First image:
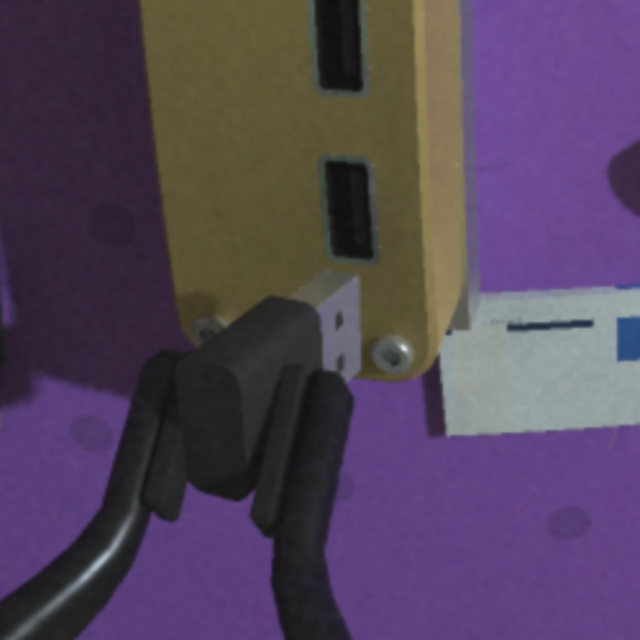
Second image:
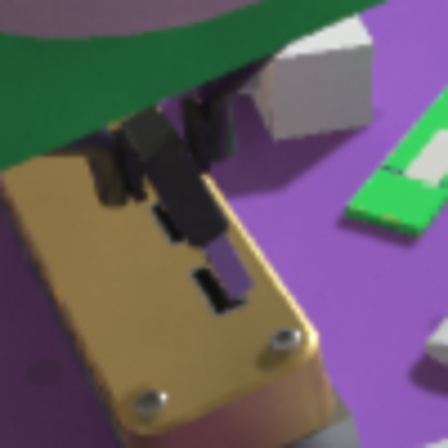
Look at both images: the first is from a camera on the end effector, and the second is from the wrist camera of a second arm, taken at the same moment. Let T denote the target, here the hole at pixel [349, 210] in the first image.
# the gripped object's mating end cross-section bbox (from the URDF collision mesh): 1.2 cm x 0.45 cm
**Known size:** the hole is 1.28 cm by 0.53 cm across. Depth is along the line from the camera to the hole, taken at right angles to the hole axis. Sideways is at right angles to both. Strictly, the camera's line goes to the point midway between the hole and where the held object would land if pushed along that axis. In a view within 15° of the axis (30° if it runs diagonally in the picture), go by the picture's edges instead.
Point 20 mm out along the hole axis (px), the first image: (296, 297)
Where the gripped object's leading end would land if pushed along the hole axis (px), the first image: (363, 280)
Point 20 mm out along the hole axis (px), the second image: (188, 197)
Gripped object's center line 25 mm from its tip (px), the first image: (234, 411)
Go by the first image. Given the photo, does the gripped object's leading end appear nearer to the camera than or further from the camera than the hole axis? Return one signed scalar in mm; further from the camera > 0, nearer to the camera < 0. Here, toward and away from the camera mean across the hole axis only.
8
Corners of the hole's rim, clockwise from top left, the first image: (324, 159), (367, 163), (373, 260), (331, 256)
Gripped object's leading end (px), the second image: (232, 276)
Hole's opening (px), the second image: (218, 287)
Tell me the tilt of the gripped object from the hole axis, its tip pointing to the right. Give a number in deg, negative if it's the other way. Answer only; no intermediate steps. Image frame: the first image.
12.0
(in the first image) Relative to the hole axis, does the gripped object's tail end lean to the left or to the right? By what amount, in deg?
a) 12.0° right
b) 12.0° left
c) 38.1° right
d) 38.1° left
b
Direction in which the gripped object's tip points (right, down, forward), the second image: [0.41, 0.65, 0.64]
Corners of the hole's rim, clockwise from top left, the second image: (191, 273), (218, 260), (246, 302), (218, 315)
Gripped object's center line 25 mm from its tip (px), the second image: (161, 156)
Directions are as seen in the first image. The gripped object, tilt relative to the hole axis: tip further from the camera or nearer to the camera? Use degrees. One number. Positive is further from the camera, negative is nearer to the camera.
2.9
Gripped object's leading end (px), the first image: (343, 319)
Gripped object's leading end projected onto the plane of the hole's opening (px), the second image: (245, 316)
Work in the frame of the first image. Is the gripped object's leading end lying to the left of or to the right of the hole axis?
Right
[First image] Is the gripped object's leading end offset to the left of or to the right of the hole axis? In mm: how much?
Right, 6 mm
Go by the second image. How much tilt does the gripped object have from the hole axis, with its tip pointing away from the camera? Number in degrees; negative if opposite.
-6.8
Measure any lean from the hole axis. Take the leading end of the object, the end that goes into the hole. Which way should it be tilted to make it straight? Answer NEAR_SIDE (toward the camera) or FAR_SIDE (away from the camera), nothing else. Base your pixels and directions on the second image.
FAR_SIDE
